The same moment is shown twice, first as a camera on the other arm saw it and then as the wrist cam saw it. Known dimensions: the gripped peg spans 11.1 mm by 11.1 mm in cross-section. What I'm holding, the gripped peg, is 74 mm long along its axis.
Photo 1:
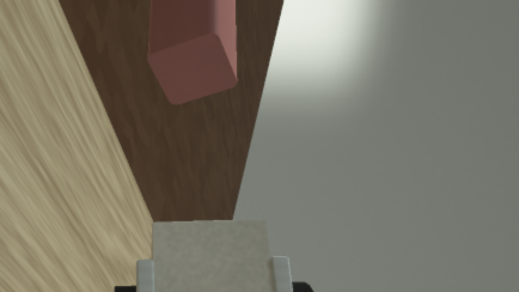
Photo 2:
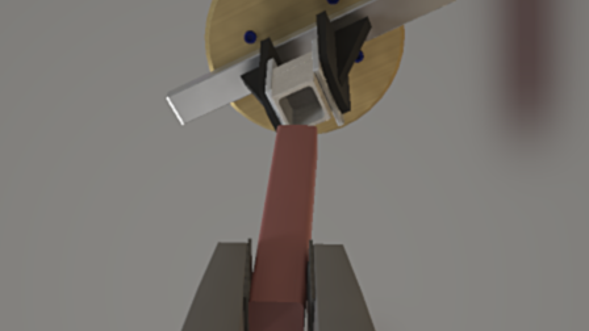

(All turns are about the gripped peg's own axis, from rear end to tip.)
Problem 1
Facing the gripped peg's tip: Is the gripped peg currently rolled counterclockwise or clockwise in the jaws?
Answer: clockwise
